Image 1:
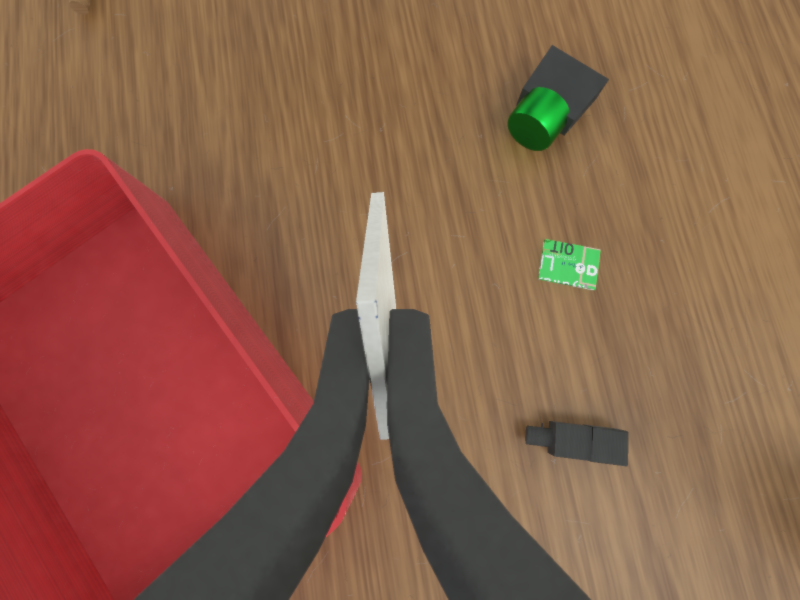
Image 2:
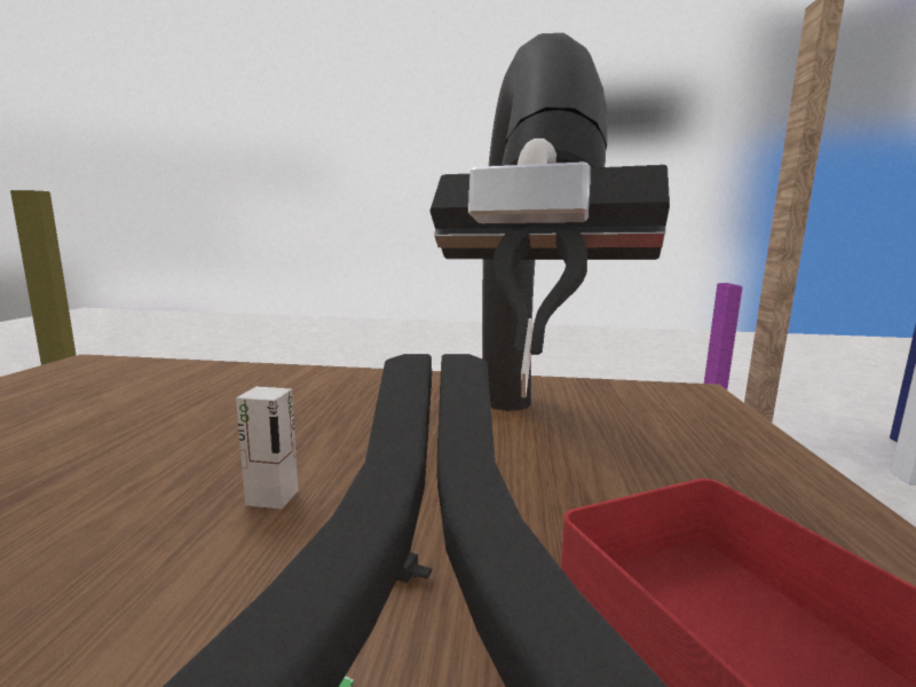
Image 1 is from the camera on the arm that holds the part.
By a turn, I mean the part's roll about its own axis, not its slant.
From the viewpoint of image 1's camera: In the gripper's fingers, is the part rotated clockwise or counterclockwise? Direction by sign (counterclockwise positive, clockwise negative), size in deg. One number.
5
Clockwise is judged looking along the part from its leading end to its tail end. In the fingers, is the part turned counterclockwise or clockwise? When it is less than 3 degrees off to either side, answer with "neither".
Clockwise
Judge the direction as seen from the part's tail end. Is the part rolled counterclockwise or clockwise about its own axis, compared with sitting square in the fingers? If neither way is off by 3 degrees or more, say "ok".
Counterclockwise
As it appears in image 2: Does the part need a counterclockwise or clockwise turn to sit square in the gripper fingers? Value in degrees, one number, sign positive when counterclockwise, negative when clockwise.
5
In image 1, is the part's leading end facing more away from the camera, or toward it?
Away
